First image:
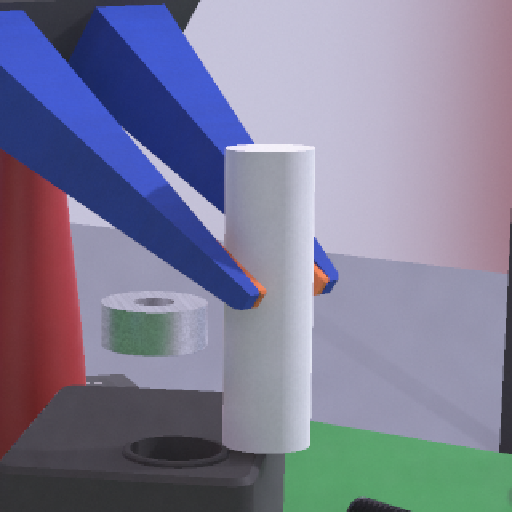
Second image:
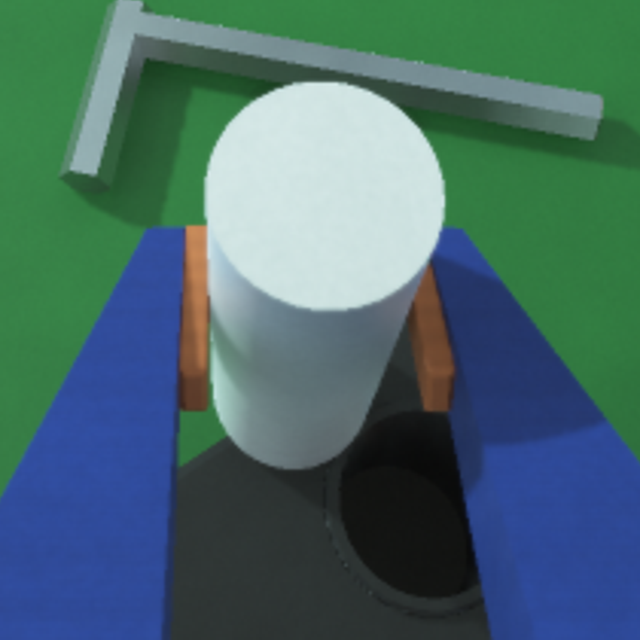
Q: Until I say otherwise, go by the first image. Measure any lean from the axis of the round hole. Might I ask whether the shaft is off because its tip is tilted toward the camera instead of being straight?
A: Yes

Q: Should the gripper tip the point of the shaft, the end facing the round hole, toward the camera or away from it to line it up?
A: Away from it

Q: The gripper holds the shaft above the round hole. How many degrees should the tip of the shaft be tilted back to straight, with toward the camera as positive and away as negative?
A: -2°

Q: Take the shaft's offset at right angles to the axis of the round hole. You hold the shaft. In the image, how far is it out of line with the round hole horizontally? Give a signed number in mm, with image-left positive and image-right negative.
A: -17.0 mm

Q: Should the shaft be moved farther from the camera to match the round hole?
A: No

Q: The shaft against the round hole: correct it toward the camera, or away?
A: toward the camera
